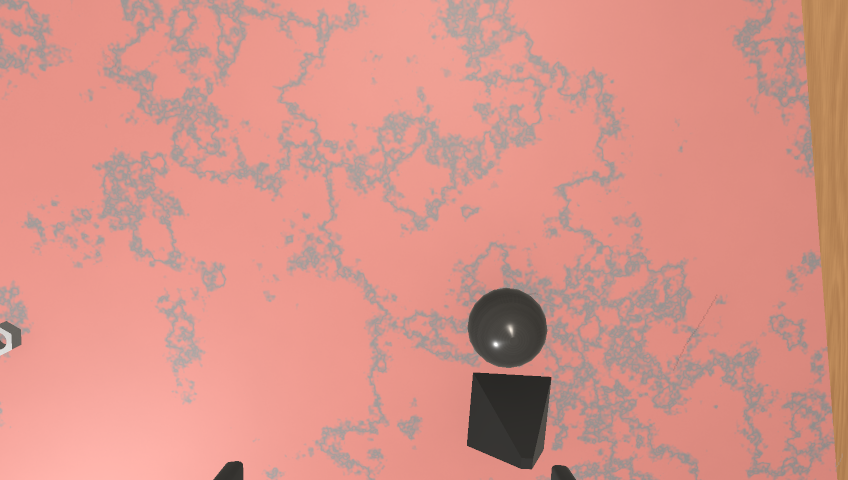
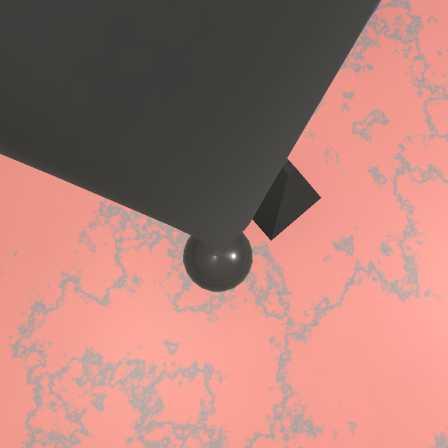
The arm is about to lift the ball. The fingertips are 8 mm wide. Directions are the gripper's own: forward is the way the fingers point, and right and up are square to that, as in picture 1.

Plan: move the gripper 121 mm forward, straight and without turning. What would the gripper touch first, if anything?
The ball

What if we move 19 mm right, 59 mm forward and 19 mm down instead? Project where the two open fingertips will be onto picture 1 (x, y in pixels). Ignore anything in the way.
[350, 429] and [562, 431]

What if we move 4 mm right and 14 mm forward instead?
[273, 444] and [553, 447]

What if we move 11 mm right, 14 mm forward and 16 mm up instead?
[300, 386] and [583, 390]
